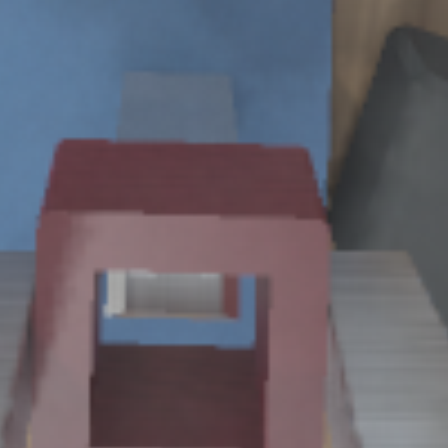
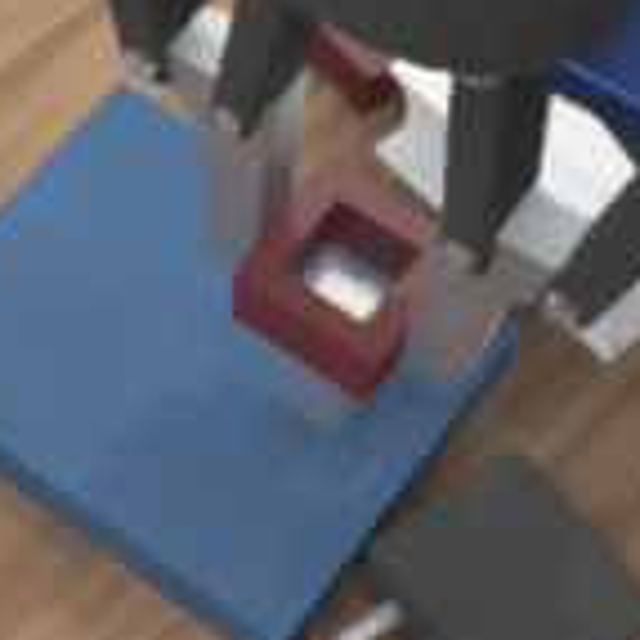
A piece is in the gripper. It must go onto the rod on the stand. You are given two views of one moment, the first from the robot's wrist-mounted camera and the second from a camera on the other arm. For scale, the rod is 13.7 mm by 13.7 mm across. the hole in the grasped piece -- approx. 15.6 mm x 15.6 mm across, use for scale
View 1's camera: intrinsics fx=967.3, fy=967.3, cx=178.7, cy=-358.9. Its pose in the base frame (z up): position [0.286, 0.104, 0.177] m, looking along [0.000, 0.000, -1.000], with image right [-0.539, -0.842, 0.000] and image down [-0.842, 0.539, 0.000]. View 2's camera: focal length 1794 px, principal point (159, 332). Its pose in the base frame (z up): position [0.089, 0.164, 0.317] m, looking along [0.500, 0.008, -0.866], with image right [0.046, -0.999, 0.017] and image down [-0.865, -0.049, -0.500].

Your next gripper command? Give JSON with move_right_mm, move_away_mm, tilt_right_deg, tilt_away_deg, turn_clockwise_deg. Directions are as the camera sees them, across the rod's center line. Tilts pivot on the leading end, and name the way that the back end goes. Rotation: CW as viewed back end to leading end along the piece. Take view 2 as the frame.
{"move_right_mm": -0.4, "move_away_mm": 0.4, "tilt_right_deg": 0, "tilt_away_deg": 0, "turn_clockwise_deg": 0}
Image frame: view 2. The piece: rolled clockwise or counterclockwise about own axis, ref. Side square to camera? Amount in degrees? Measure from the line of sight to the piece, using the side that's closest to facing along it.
24.1° clockwise
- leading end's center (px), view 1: (179, 268)
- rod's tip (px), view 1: (174, 264)
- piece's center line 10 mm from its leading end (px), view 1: (179, 340)
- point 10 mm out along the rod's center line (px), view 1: (173, 335)
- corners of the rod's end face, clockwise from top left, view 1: (127, 214), (224, 217), (221, 314), (124, 311)
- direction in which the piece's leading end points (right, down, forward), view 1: [0.00, 0.00, 1.00]
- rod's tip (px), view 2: (340, 300)
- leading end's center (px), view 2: (343, 302)
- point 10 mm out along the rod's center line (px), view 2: (347, 265)
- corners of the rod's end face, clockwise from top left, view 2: (332, 262), (384, 295), (349, 339), (297, 305)
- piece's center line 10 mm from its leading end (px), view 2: (350, 267)
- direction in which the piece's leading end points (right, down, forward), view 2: [-0.02, 0.50, 0.87]
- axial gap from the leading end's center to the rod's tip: 0 mm
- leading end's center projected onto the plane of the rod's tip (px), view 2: (342, 303)
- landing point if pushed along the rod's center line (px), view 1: (179, 266)
